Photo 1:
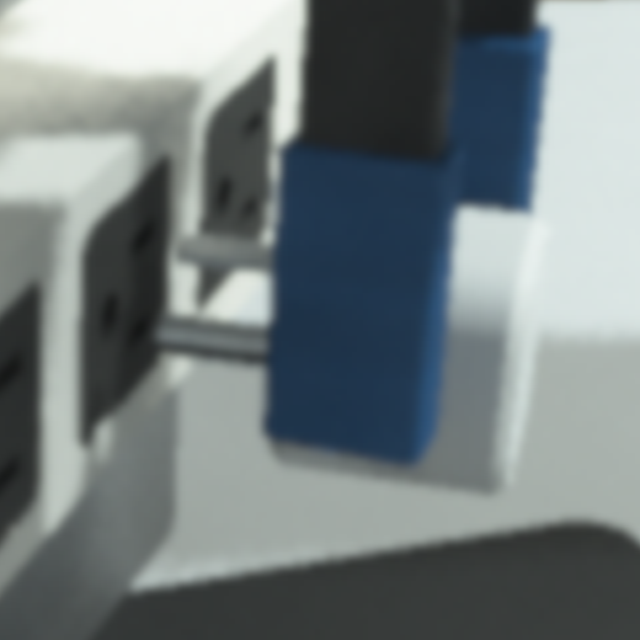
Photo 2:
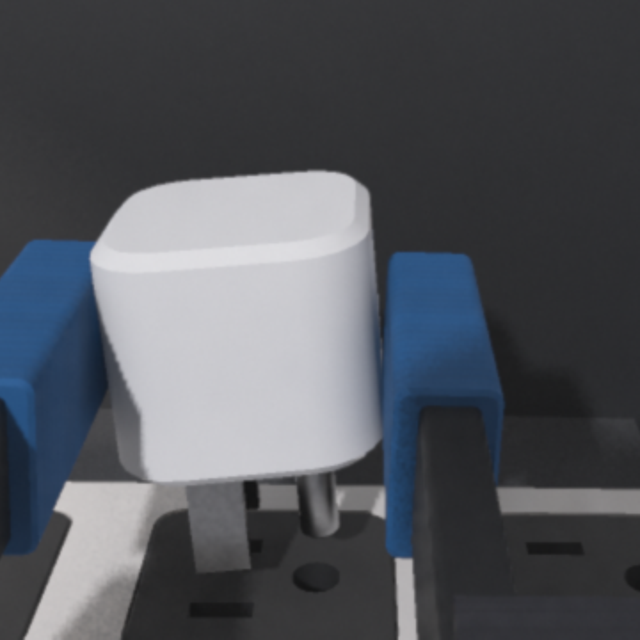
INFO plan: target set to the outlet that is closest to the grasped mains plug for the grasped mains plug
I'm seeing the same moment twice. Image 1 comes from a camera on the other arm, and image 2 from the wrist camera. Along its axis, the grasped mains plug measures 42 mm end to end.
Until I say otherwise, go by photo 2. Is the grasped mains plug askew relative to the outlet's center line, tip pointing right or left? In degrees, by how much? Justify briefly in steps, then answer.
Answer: Tip at (272, 534)
30 mm back along its center line: (247, 309)
If it were straight, that would be at (278, 309)
The difference has a component of 31.5 px left
At about 8.66 px/mm, that's 31.5 / 8.66 = 3.6 mm
Its rear end leans asin(3.6 / 30) = 7° that way, so its tip points right
Answer: right, 7 deg
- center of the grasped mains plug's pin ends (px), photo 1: (169, 311)
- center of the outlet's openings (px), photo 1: (126, 299)
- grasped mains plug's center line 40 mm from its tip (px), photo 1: (505, 353)
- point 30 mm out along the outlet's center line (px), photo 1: (365, 340)
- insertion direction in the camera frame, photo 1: [-0.88, -0.18, 0.44]
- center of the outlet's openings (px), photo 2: (268, 576)
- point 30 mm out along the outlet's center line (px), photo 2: (274, 355)
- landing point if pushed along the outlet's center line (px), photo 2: (271, 574)
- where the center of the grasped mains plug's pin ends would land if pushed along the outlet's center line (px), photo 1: (125, 303)
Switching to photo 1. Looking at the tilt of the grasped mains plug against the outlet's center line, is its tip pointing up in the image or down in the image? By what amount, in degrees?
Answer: down, 3 deg
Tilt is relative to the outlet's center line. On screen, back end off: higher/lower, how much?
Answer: Higher, 3°
